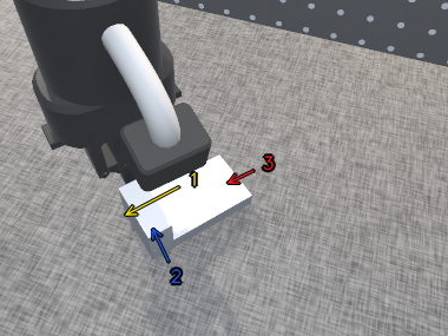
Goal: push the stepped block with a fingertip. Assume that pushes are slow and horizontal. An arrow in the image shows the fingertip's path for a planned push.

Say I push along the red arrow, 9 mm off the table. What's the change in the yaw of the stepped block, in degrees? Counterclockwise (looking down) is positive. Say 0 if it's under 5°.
0
